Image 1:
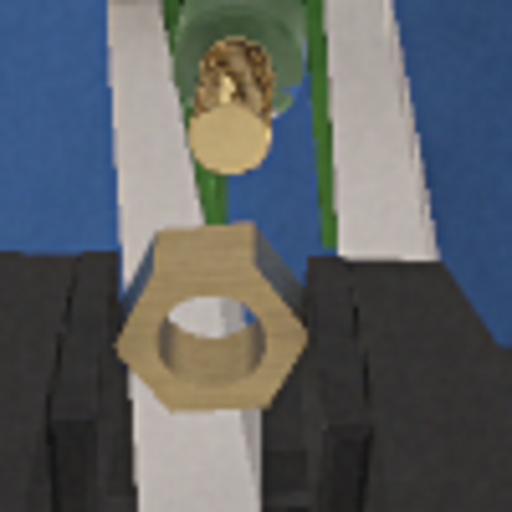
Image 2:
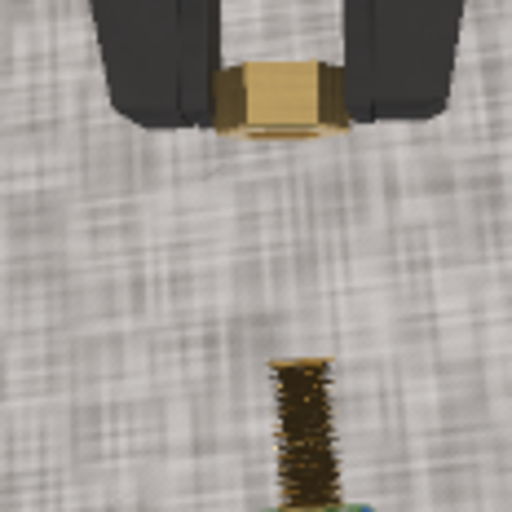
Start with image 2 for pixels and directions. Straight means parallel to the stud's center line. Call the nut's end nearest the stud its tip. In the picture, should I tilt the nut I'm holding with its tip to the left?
No
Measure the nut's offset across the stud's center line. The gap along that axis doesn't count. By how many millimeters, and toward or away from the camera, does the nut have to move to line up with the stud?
1 mm away from the camera.
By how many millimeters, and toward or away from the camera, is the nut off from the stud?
1 mm toward the camera.
